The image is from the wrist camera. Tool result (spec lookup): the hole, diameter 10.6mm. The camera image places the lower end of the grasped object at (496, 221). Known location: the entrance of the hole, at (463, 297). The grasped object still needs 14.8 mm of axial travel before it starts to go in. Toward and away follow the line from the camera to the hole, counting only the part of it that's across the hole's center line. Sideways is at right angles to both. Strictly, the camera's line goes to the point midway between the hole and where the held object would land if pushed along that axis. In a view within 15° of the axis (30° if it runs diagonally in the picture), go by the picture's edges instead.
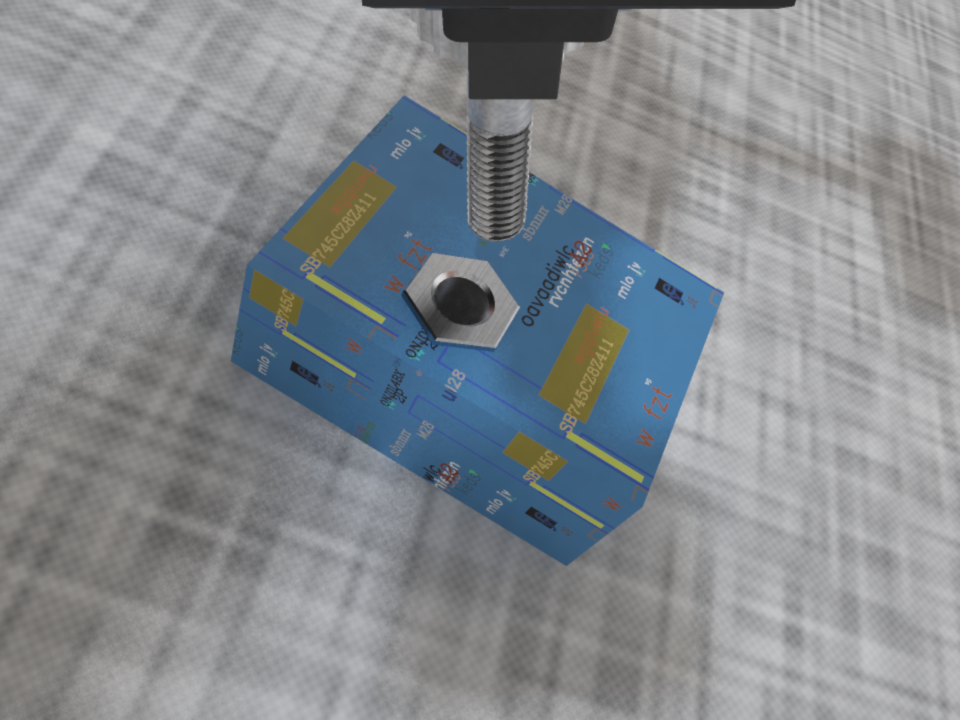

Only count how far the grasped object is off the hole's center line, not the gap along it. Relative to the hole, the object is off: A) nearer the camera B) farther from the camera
B
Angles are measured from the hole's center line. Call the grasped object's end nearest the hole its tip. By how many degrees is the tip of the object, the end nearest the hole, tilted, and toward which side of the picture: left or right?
16.9° to the right
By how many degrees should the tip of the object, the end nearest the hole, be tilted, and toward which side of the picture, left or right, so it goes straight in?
16.9° to the left
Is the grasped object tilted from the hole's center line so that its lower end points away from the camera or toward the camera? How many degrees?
Away, 7.2°
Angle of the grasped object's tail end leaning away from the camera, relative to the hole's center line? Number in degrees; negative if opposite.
-7.2
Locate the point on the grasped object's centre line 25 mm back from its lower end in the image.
(500, 108)
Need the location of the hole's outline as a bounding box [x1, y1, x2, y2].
[435, 274, 490, 322]
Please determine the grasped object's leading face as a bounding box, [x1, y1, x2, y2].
[468, 200, 524, 242]
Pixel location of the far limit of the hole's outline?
(473, 278)
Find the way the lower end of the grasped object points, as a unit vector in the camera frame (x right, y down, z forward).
[0.00, 0.53, 0.85]
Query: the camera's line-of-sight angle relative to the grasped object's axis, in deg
41.1°
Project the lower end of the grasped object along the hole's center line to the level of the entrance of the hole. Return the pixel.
(470, 271)
